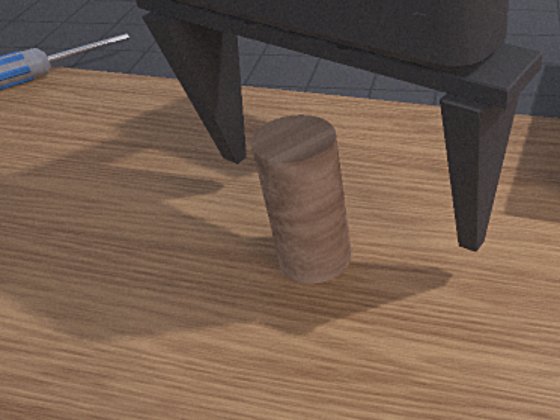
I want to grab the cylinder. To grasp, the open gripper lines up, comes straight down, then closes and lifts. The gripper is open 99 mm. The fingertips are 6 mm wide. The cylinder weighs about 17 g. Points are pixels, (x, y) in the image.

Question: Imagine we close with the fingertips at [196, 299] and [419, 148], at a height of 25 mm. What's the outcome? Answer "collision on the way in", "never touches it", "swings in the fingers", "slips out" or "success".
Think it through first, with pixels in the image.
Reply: Way in: clear.
The fingers overlap it by 28 mm from their tips.
Width at the pads: 25 mm
Once gripped, the pads press on it head-on.
Weight: about 17 g
Center of mass: [305, 202], 8 mm horizontally from the middle of where it's gripped
The pads can hold that.
Answer: success
